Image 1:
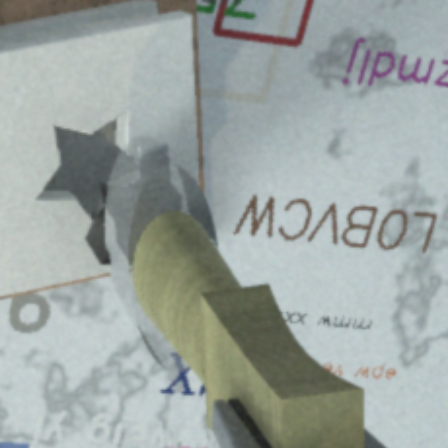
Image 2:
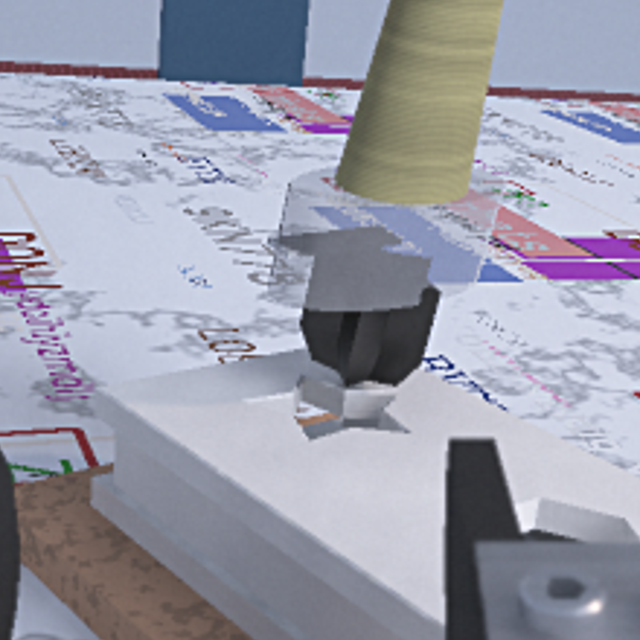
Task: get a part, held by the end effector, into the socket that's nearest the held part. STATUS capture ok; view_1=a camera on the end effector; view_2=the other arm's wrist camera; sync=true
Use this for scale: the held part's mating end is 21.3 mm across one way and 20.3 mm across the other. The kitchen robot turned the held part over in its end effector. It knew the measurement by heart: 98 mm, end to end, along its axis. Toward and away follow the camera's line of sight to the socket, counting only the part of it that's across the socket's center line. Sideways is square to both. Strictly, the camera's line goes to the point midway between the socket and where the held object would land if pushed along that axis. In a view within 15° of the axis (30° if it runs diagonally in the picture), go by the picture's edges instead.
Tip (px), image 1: (125, 206)
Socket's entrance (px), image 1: (94, 167)
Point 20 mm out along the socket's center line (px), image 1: (136, 198)
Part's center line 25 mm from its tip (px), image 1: (160, 253)
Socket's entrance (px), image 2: (333, 406)
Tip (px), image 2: (357, 367)
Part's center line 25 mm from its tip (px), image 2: (390, 233)
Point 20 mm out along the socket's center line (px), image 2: (345, 289)
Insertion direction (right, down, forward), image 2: [-0.11, 0.93, 0.34]
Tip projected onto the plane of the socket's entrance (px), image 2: (355, 387)
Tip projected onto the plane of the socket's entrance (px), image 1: (118, 200)
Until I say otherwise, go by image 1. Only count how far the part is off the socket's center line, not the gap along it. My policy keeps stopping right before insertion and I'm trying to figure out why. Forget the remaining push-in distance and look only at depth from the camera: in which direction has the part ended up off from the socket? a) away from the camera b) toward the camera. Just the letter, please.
a
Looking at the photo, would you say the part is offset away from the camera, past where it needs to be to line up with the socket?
Yes
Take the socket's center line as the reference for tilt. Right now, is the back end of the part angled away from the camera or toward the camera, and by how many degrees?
Toward the camera, 7 degrees
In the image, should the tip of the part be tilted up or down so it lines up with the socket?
down
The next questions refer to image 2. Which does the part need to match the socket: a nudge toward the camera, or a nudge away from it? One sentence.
It needs a nudge toward the camera.
